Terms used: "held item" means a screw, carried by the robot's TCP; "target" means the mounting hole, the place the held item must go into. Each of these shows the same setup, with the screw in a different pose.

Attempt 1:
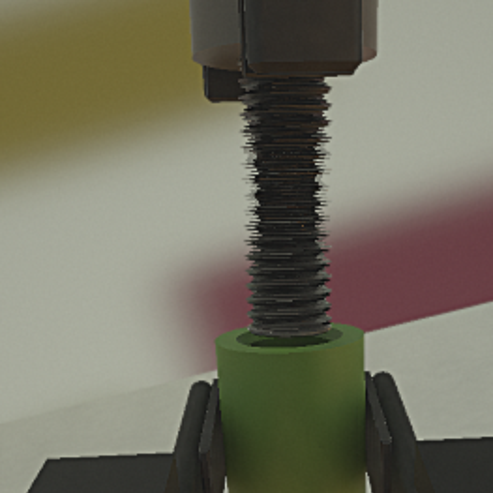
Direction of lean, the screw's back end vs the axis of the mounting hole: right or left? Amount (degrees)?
right, 2 degrees

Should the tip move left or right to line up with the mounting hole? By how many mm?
0.0 mm

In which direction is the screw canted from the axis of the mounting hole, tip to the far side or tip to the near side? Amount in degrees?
near side, 1 degree

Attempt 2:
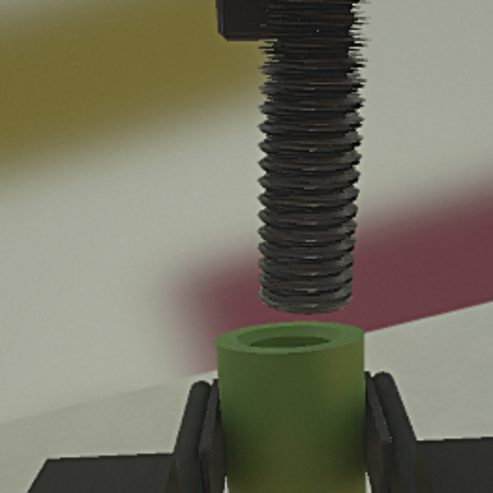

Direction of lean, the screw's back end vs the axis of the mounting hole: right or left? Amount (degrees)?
right, 4 degrees

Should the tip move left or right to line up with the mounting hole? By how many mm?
left, 2.2 mm

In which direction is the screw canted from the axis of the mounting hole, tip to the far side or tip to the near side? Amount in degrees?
far side, 11 degrees

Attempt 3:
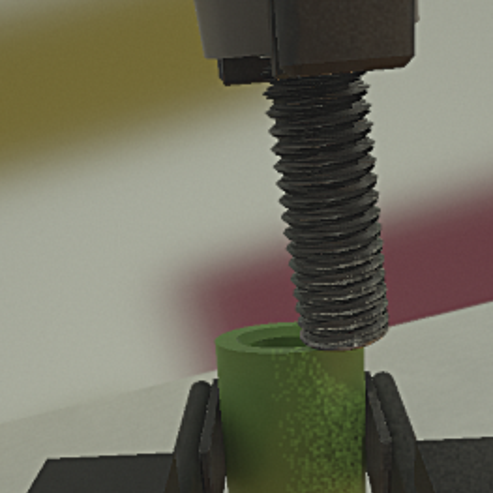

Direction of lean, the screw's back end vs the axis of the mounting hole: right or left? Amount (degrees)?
left, 5 degrees

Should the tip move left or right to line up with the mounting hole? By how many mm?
left, 7.4 mm

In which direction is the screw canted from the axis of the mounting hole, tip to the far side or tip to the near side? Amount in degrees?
far side, 12 degrees

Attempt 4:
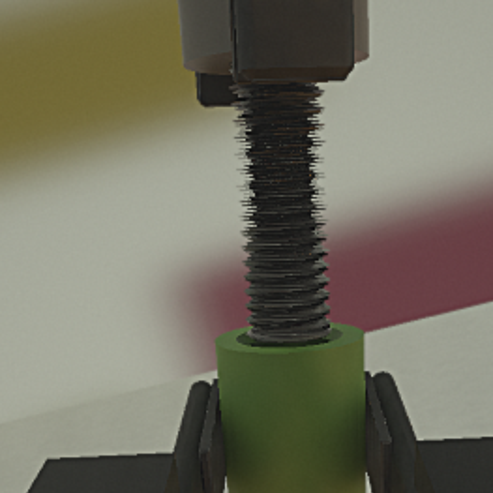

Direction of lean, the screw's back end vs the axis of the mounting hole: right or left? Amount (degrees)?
0 degrees

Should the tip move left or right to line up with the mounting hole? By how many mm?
0.0 mm

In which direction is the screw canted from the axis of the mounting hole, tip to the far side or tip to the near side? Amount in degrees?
0 degrees

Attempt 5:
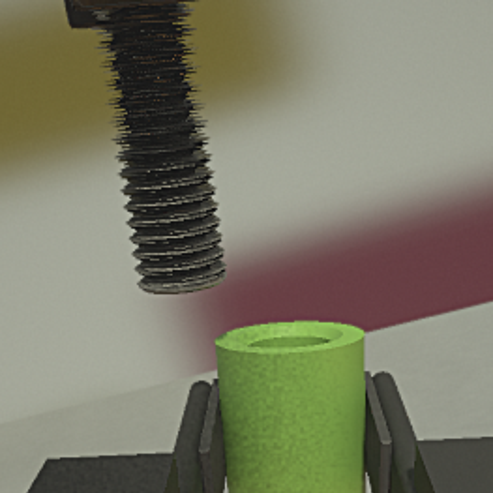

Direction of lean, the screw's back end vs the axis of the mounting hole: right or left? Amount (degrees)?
left, 3 degrees

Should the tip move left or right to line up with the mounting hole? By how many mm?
right, 13.7 mm

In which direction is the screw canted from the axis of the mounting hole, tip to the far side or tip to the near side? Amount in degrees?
far side, 7 degrees

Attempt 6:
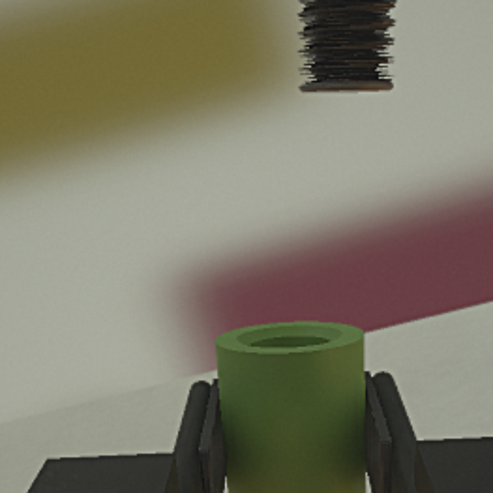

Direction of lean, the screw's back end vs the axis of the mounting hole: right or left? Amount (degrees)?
right, 2 degrees

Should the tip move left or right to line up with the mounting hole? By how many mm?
left, 8.5 mm

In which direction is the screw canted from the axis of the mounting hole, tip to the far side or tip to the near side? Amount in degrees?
far side, 4 degrees

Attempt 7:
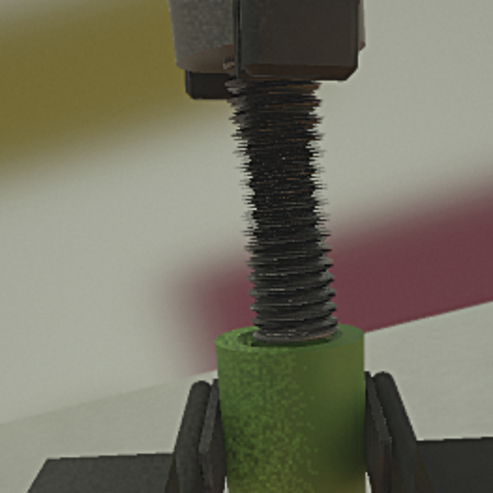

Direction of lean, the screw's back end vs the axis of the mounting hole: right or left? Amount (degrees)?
left, 3 degrees

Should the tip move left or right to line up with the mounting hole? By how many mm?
left, 0.9 mm

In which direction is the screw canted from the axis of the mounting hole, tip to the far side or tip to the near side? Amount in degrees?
near side, 1 degree

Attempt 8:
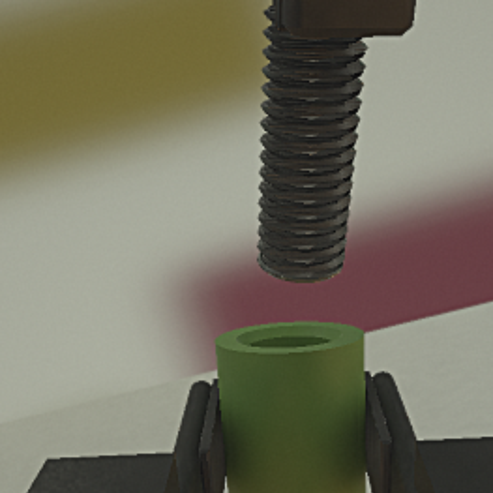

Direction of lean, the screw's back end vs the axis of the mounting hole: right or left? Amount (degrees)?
right, 6 degrees

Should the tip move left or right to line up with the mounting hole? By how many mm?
left, 2.0 mm

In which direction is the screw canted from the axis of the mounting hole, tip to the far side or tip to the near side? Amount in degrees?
far side, 20 degrees
